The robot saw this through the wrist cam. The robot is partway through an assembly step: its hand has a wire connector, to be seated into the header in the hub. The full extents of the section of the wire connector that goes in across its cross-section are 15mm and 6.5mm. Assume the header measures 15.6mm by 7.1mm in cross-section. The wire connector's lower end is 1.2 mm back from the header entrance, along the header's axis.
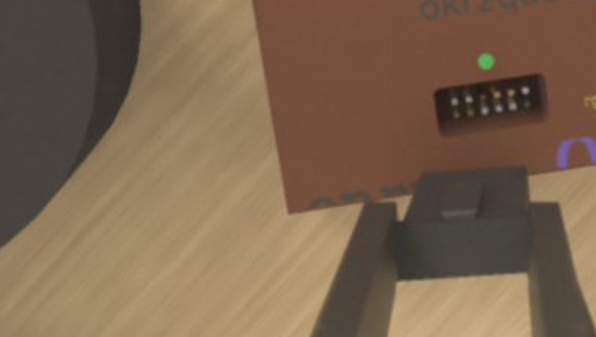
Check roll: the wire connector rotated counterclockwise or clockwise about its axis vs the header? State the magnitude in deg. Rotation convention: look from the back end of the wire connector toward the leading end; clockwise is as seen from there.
Clockwise, 2°

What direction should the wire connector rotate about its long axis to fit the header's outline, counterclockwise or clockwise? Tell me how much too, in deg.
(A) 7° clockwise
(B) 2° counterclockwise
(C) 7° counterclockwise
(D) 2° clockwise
B

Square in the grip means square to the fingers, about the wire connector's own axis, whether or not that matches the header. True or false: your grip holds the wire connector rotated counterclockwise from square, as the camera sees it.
True

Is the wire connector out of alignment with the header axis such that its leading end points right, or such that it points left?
Right

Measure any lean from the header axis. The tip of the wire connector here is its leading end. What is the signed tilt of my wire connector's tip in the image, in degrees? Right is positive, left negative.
8°

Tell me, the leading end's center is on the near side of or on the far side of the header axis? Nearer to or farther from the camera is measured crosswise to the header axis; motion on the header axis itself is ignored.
Far side

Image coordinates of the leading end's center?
(475, 191)

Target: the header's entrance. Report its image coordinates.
(492, 105)

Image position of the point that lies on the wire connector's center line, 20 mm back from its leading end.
(463, 243)

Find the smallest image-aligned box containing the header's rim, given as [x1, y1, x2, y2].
[432, 72, 550, 139]

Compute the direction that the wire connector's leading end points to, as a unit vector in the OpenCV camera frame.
[0.06, -0.15, 0.99]

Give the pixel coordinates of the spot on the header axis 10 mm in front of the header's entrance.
(499, 124)

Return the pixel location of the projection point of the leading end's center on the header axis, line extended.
(492, 107)

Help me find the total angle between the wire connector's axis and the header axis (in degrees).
9°
